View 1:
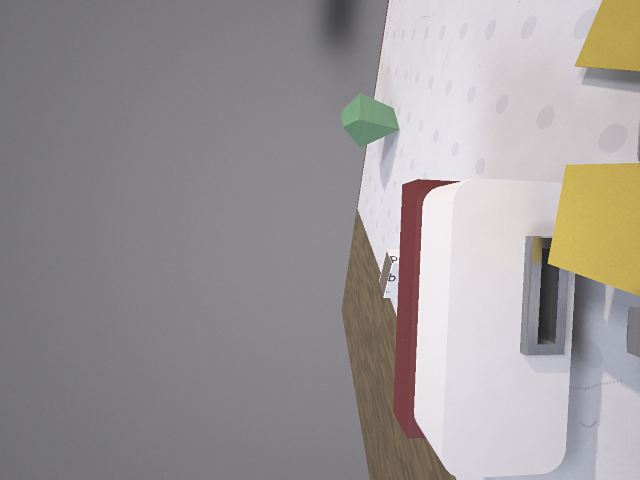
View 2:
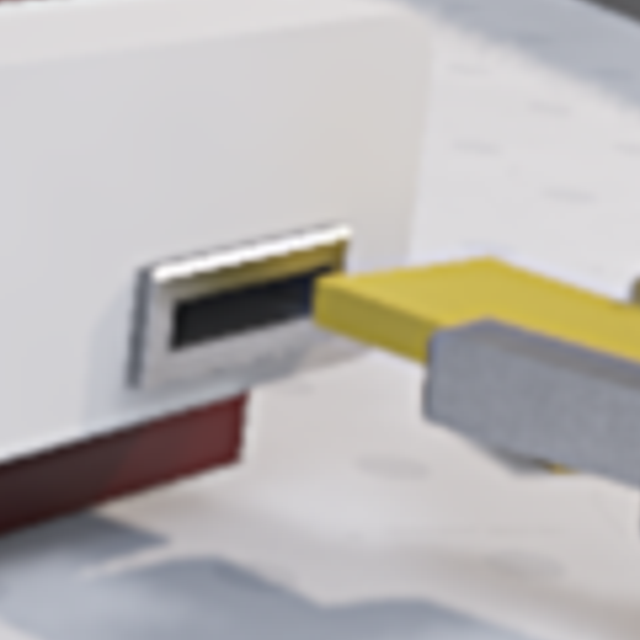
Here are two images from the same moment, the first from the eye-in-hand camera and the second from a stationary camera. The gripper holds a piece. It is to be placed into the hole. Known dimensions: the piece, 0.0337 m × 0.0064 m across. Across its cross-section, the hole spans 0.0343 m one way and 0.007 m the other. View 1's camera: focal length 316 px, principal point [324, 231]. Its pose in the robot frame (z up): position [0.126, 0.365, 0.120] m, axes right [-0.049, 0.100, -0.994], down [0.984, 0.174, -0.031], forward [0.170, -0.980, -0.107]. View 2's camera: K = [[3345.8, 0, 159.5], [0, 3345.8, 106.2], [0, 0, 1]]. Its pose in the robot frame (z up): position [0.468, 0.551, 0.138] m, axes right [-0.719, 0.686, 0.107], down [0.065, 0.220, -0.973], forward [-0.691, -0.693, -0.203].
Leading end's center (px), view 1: [564, 215]
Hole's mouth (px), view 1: [548, 296]
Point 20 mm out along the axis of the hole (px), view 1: [604, 312]
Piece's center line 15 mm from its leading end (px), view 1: [607, 222]
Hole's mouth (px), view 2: [251, 307]
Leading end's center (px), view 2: [401, 288]
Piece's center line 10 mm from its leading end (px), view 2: [456, 308]
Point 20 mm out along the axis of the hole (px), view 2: [379, 346]
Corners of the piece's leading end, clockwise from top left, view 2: [316, 278], [487, 253], [481, 298], [311, 325]
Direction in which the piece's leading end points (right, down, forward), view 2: [-0.68, -0.22, 0.70]
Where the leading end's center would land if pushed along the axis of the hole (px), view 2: [376, 281]
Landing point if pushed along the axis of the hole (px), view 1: [554, 215]
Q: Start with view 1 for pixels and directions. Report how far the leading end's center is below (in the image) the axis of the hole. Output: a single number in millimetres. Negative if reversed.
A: -28.6
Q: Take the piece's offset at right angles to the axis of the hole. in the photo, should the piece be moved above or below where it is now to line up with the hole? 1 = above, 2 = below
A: 2
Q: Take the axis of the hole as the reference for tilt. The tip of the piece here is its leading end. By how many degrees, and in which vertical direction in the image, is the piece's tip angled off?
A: 9° up
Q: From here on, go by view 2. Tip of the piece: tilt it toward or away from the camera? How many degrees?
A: Toward, 9°
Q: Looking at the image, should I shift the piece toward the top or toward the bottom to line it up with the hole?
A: Shift it toward the bottom of the image.
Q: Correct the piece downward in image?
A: Yes
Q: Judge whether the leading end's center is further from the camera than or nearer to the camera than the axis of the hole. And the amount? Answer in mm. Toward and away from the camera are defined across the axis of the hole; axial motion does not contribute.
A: Further, 27.6 mm
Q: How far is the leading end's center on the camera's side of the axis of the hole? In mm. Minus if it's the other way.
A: -27.6
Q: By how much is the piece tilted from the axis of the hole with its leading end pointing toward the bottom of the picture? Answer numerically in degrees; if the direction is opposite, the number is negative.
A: -3
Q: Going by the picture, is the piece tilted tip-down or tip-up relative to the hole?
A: tip-up
